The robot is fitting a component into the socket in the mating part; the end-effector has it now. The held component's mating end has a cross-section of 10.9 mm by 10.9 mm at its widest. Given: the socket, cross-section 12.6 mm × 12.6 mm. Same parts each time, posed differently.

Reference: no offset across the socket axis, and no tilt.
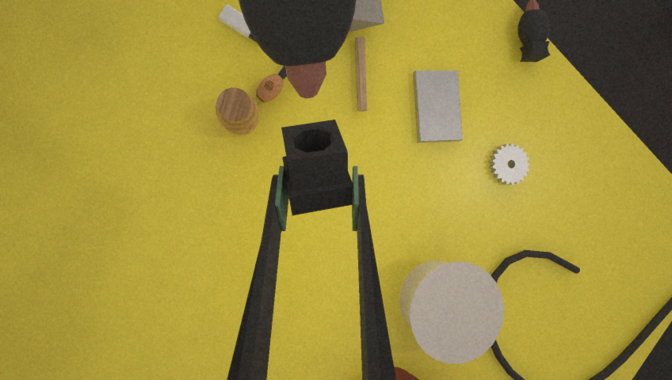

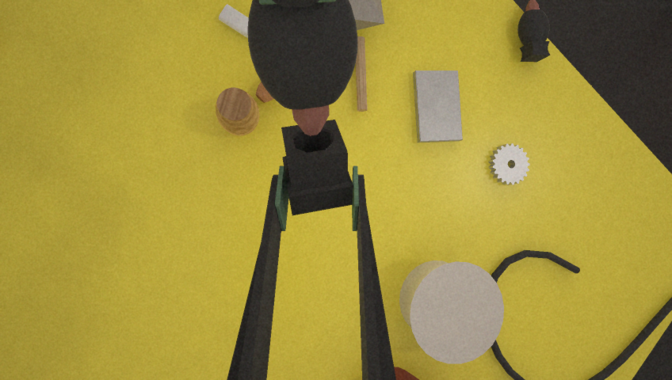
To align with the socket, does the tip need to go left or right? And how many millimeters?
Left, 0.1 mm
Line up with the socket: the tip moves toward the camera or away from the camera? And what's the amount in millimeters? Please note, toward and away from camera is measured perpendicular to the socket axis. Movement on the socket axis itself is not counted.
Away, 0.8 mm

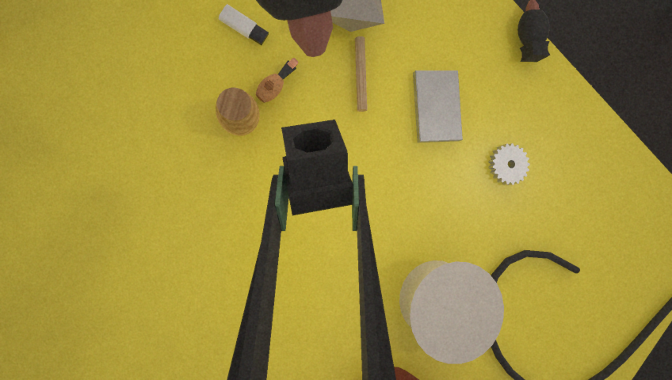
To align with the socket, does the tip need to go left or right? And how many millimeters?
Left, 3.1 mm
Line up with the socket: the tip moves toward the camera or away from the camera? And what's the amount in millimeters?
Away, 0.5 mm

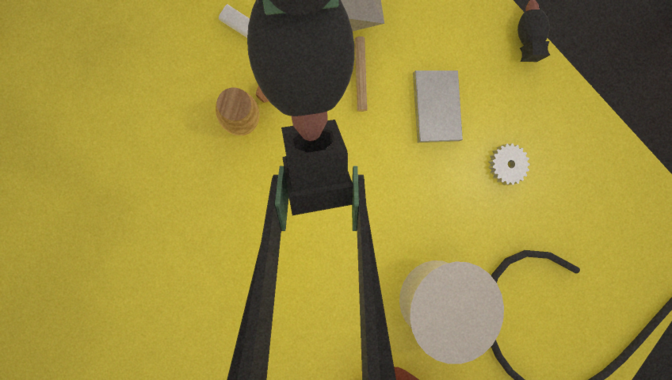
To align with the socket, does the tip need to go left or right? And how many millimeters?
Right, 0.4 mm
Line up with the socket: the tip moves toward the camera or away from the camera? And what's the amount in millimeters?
Toward, 0.1 mm

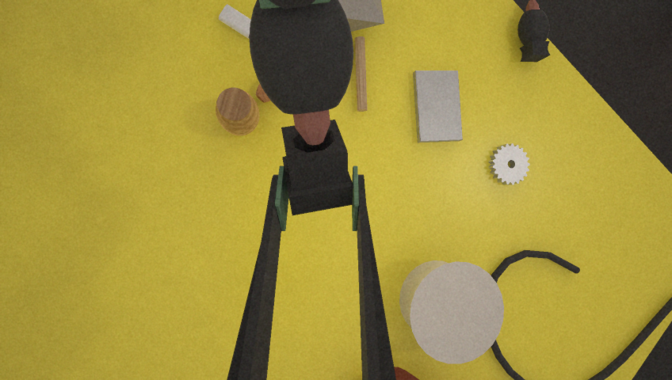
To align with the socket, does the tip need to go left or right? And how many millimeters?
Left, 0.7 mm
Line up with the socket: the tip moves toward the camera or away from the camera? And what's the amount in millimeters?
Away, 2.7 mm

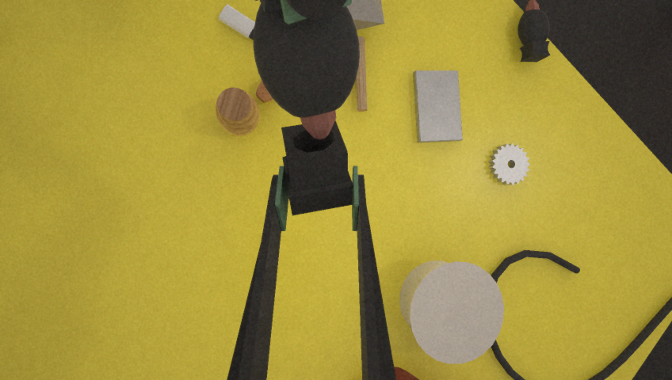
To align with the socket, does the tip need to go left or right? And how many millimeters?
Left, 2.7 mm
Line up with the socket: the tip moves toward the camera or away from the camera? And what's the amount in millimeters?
Toward, 1.7 mm

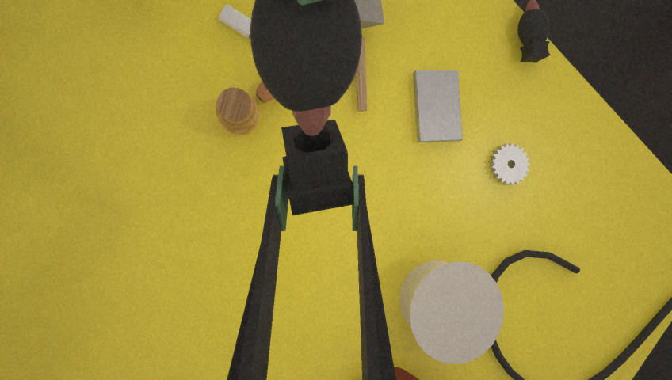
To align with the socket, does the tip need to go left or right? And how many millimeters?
Left, 0.1 mm
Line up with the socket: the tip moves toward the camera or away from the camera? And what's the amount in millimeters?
Away, 2.1 mm

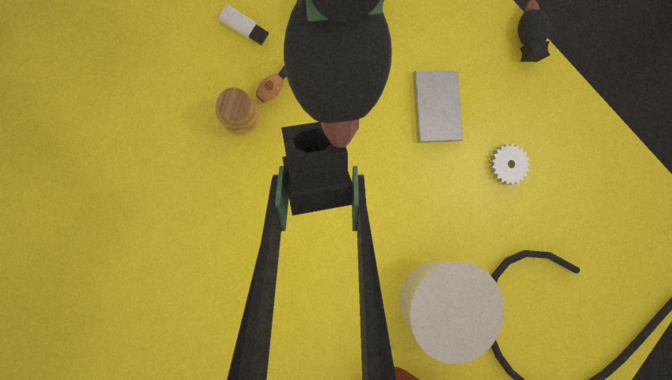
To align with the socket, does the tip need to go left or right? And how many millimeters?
Left, 8.9 mm
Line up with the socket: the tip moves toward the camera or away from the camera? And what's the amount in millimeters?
Away, 3.7 mm
